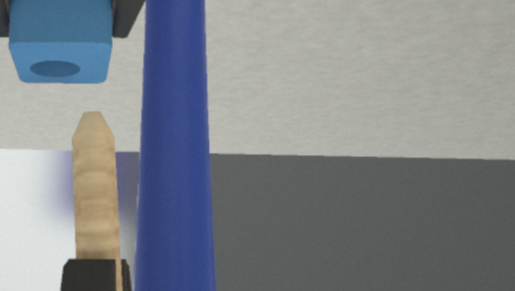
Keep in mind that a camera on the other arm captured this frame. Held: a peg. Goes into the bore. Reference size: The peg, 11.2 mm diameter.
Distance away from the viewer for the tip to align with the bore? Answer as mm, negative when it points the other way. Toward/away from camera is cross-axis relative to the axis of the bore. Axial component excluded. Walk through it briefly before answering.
Tip at [92, 112], bore at [55, 69]
Gap along the axis ≈ 10.9 mm
Pushed straight in, it lands at [91, 73]
Its miss has a component of 4.0 px away from the viewer
Scale that way ≈ 1.19 px/mm
Offset = 4.0 / 1.19 = 3.4 mm
Answer: -3.4
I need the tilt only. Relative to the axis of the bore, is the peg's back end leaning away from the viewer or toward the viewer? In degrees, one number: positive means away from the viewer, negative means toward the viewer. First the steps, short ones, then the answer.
If it were straight, the peg would be seen about 76° from end-on
It's seen about 84° from end-on
Its back end leans 84 - 76 = 8° away from the viewer, so its tip points toward the viewer
Answer: 8
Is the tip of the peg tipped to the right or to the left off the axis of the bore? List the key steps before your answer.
Tip at [92, 112]
30 mm back along its center line: [97, 230]
If it were straight, that would be at [92, 231]
The difference has a component of 5.3 px to the right
At about 4.01 px/mm, that's 5.3 / 4.01 = 1.3 mm
Its back end leans asin(1.3 / 30) = 2° that way, so its tip points to the left
Answer: Left
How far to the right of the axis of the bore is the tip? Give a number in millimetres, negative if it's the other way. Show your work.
Tip at [92, 112], bore at [55, 69]
Gap along the axis ≈ 10.9 mm
Pushed straight in, it lands at [91, 73]
Its miss has a component of 36.8 px to the right
Scale that way ≈ 3.71 px/mm
Offset = 36.8 / 3.71 = 9.9 mm
Answer: 9.9
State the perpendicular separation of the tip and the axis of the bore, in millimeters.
10.5
